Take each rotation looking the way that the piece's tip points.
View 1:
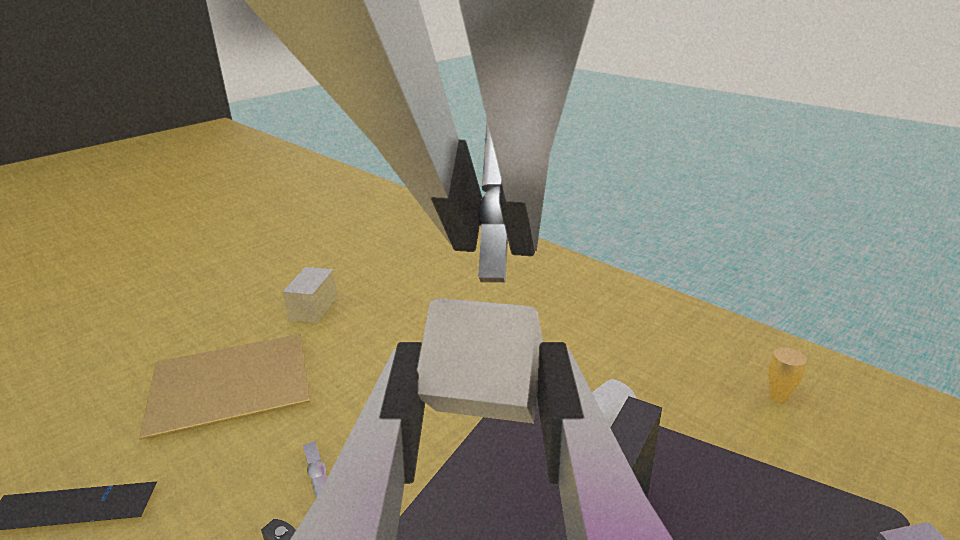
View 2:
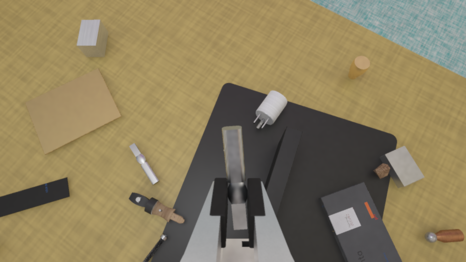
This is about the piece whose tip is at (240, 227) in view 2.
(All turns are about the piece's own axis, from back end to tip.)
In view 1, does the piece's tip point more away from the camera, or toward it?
toward

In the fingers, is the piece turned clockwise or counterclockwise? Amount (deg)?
0°

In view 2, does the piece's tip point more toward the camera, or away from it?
away
